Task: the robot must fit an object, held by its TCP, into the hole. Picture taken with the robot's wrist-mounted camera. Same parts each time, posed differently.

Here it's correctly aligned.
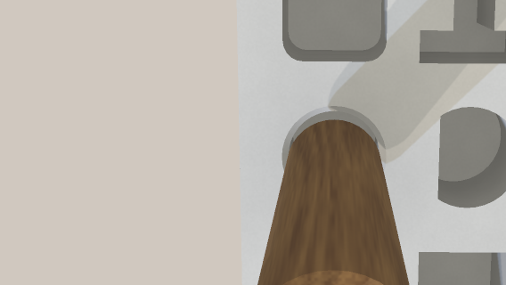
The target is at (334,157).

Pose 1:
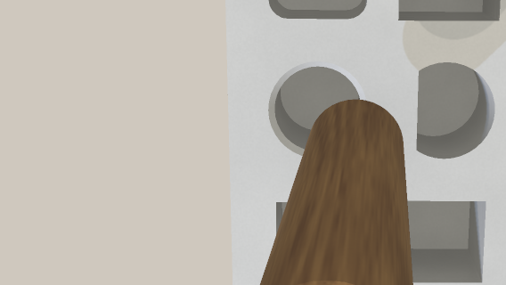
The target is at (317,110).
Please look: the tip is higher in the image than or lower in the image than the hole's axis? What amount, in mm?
Lower, 4 mm
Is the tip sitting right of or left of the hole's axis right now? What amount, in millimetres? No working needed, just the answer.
Right, 11 mm
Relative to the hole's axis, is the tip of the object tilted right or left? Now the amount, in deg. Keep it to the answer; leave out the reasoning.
Right, 3°
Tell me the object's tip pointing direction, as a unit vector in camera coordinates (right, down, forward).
[0.06, -0.27, 0.96]

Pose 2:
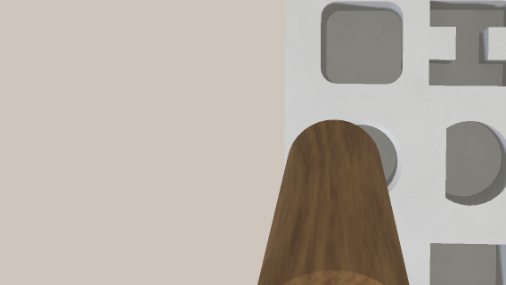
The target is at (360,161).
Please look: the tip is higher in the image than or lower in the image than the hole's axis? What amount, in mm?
Higher, 4 mm
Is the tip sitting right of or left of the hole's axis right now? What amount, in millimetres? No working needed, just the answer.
Left, 6 mm
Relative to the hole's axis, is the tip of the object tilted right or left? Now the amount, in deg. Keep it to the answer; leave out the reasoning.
Left, 3°
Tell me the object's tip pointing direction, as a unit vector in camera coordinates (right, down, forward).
[0.00, -0.21, 0.98]

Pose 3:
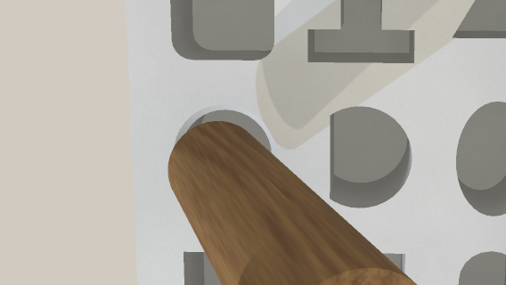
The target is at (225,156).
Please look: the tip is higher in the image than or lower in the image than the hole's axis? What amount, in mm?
0 mm
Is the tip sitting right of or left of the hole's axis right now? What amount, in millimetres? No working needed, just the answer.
0 mm
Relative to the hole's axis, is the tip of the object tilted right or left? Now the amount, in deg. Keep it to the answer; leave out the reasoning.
Left, 21°
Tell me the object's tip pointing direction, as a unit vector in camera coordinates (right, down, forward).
[-0.32, -0.20, 0.93]

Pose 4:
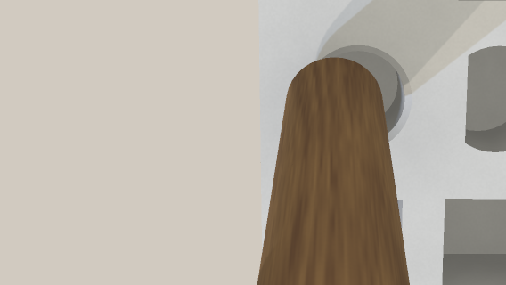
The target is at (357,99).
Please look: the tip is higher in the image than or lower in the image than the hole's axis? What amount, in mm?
0 mm
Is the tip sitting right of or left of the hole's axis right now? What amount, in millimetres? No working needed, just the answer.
Left, 7 mm
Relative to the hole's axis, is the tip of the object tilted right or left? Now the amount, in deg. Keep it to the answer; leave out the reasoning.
0°
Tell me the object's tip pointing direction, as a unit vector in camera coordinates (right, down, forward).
[0.00, -0.39, 0.92]

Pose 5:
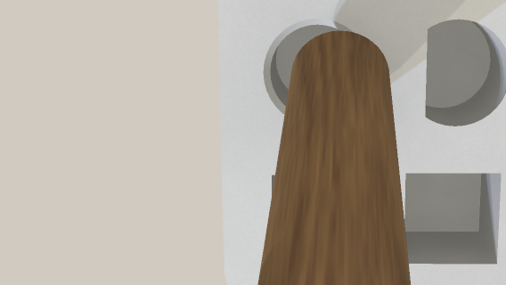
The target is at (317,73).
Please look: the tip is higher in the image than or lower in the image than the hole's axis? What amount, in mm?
0 mm
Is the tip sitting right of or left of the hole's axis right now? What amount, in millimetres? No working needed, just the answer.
Right, 6 mm
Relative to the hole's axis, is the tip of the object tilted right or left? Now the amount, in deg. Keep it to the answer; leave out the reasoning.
Right, 2°
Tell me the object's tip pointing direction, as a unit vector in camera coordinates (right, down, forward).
[0.02, -0.47, 0.89]

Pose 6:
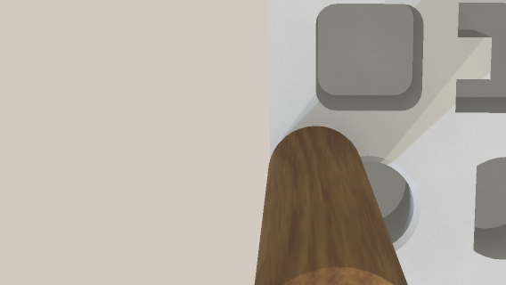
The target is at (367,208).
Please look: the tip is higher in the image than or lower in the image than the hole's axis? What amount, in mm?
Higher, 11 mm
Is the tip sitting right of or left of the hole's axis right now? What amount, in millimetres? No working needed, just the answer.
Left, 15 mm
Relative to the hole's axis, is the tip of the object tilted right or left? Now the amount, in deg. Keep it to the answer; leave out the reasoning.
Left, 3°
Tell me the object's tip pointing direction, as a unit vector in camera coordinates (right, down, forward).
[-0.05, -0.19, 0.98]

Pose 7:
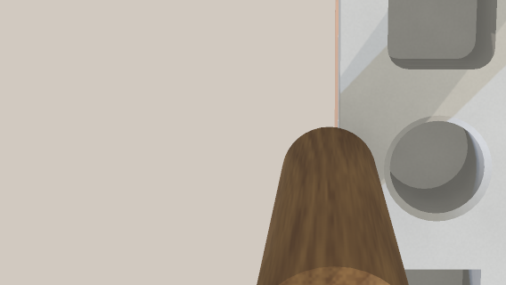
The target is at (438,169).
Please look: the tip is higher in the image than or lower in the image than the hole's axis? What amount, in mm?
Lower, 1 mm
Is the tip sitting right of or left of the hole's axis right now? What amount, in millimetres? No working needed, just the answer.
Left, 31 mm
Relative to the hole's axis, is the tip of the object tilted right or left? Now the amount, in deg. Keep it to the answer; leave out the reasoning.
0°
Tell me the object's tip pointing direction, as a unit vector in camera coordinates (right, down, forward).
[-0.01, -0.19, 0.98]
